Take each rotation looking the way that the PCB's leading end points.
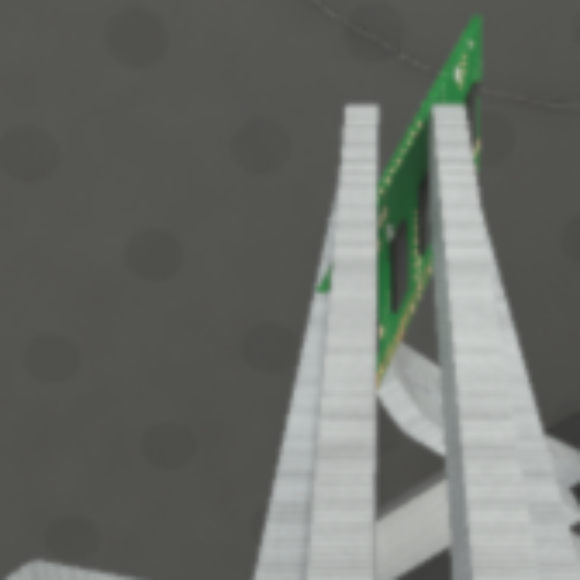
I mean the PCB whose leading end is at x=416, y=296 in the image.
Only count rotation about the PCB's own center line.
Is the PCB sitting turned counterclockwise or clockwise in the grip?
Clockwise

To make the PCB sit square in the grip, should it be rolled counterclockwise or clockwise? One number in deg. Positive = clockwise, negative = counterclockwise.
-18.9
